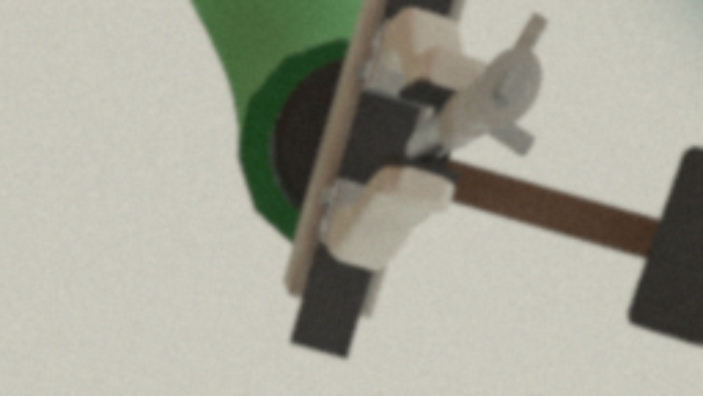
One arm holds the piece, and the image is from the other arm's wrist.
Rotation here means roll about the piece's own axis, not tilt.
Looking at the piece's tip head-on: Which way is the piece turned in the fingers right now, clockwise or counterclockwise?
clockwise

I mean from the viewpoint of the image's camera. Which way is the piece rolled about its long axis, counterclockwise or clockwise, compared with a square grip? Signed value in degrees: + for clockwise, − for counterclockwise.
16
